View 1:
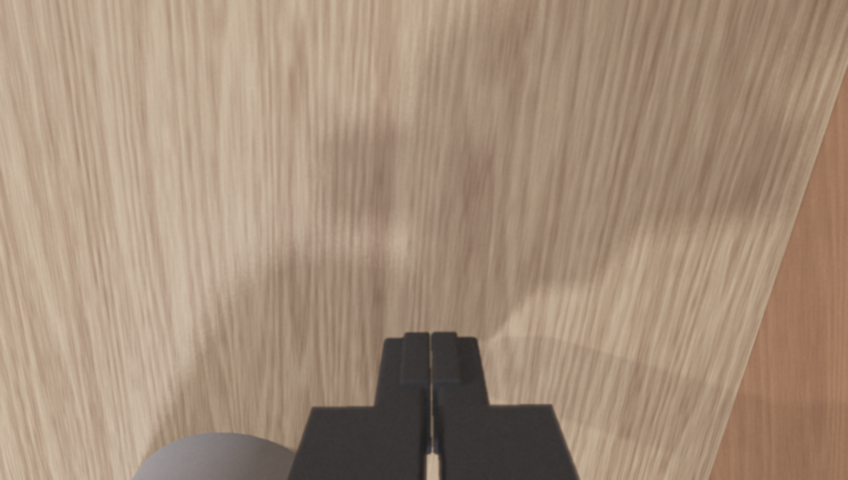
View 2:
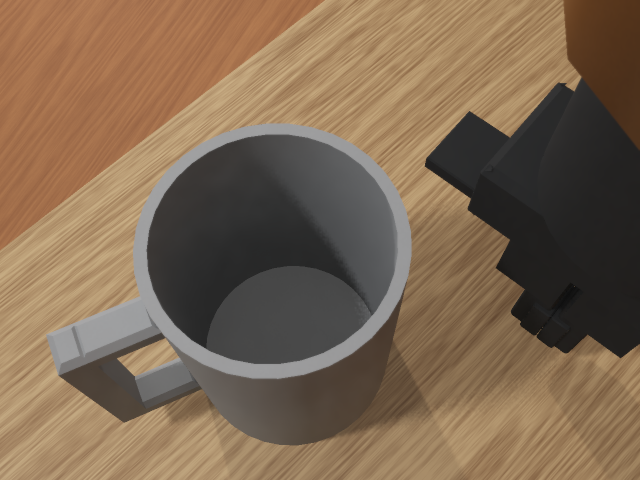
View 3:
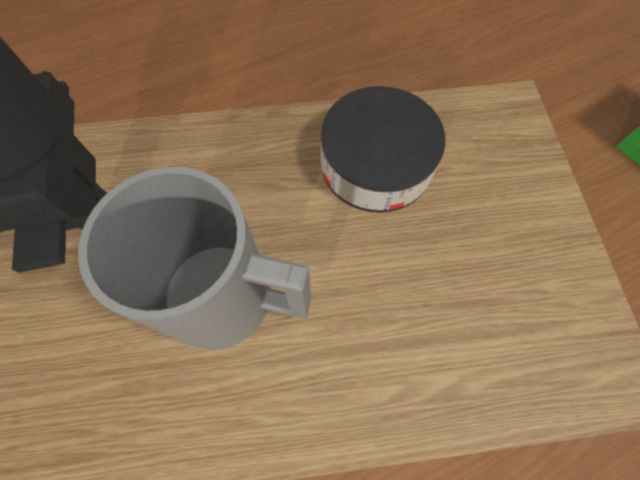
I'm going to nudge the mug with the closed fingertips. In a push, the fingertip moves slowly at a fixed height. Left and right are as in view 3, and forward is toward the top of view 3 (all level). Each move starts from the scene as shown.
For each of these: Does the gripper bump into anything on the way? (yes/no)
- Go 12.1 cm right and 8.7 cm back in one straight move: yes
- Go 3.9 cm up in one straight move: no
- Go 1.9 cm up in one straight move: no
